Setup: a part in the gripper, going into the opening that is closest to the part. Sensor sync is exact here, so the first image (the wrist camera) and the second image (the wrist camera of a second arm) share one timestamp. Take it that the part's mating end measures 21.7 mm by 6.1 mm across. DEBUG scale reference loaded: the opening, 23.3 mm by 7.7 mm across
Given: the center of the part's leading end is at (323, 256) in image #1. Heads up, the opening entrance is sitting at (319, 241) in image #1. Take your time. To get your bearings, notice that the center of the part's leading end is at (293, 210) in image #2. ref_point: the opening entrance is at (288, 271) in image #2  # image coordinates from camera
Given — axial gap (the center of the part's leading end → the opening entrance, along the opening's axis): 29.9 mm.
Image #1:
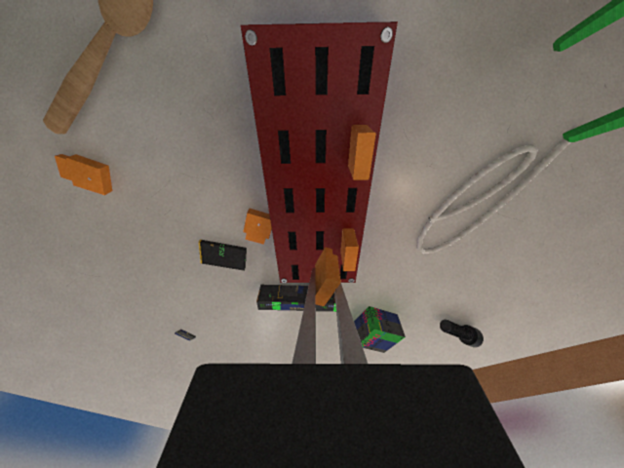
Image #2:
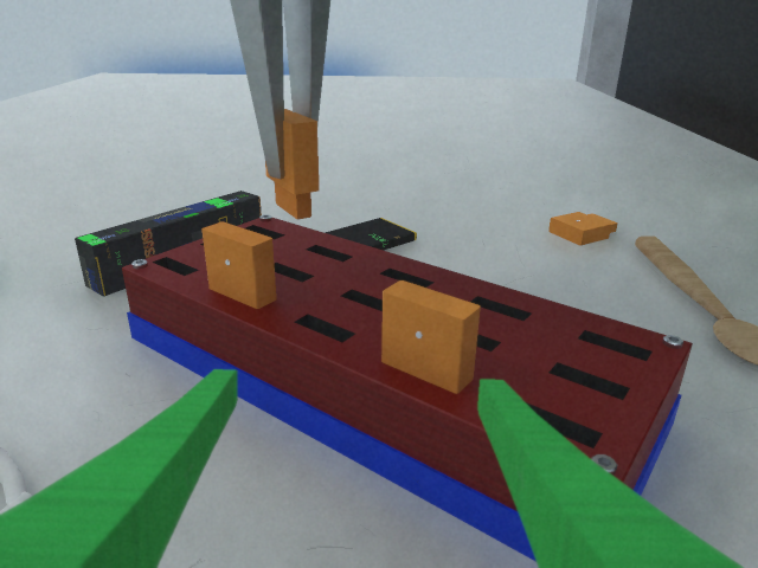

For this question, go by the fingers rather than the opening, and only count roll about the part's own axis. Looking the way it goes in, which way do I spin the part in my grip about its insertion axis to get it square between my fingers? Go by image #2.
Counterclockwise

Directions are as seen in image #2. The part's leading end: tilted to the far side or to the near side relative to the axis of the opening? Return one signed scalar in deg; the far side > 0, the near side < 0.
0

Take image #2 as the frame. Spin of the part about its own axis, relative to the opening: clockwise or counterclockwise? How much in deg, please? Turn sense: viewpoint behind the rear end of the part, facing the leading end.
22 degrees clockwise

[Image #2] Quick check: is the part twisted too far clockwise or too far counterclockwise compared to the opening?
clockwise

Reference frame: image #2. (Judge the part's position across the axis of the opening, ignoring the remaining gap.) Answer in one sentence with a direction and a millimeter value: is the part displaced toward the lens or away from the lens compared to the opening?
It is displaced 7 mm toward the lens.

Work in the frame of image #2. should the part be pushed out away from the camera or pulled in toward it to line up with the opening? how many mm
pushed out away from the camera, 7 mm
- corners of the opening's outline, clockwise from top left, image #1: (315, 231), (324, 231), (323, 250), (315, 250)
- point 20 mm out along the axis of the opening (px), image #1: (320, 255)
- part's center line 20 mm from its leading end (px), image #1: (324, 274)
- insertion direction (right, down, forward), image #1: [0.01, -0.60, 0.80]
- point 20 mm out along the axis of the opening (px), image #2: (286, 228)
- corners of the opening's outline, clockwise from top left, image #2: (263, 267), (276, 262), (315, 276), (302, 282)
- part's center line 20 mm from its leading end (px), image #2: (290, 161)
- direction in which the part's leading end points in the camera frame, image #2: [-0.01, 0.90, 0.44]
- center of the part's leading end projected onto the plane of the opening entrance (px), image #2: (296, 278)
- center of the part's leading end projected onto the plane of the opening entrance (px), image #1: (322, 235)
